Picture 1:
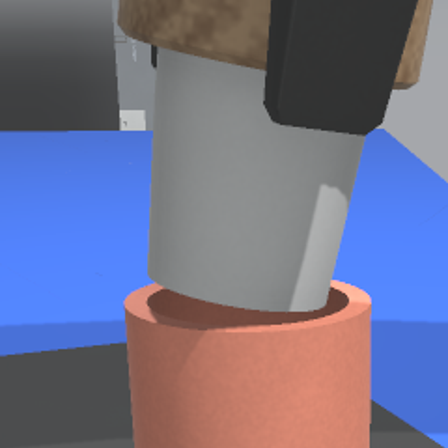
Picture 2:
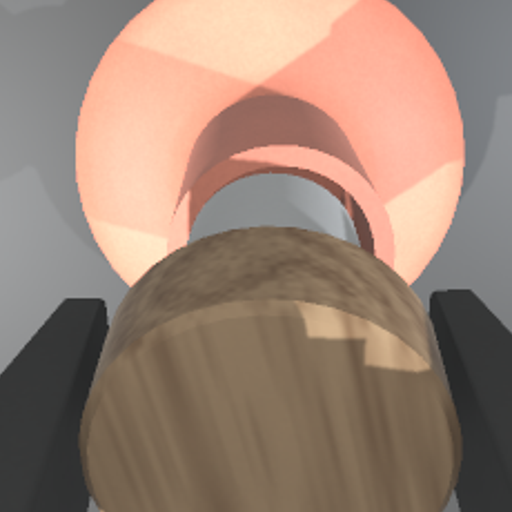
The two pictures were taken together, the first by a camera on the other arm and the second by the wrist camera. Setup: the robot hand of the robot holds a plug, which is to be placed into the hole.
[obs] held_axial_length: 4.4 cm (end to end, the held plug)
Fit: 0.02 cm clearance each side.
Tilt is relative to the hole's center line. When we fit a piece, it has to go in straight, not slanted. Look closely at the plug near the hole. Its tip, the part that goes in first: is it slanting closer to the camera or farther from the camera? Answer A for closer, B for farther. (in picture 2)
A

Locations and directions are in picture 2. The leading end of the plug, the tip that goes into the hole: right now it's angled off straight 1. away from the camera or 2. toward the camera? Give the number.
2

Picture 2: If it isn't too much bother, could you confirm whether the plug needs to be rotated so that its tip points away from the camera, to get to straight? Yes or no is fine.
Yes

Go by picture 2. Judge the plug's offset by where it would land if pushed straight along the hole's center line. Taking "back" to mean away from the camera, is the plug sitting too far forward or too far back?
too far forward

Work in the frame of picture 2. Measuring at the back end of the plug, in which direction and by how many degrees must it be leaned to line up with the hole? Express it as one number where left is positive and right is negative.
-3°

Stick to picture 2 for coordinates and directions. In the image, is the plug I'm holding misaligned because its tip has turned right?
Yes

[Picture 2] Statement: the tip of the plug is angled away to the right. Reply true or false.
true

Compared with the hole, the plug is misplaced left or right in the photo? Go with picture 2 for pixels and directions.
Left
